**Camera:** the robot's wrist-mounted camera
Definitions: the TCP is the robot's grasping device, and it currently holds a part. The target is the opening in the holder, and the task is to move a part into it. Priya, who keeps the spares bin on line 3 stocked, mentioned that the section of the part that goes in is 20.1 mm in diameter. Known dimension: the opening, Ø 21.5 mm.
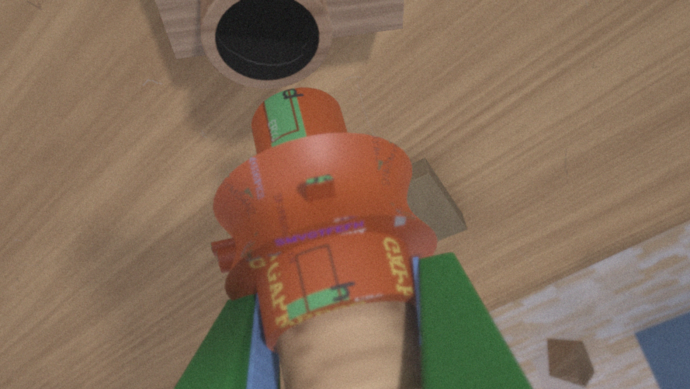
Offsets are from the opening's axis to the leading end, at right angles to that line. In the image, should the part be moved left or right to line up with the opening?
Left
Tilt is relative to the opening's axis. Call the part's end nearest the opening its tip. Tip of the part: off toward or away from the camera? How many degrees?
Toward, 6.5°
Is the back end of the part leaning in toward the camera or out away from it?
away
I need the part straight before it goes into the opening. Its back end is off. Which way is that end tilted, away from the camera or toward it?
Away from the camera.
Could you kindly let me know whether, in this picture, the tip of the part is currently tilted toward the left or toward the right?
The tip is tilted toward the left.
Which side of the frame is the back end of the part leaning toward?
Right
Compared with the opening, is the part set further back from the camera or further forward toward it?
Further back
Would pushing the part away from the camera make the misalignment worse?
Yes
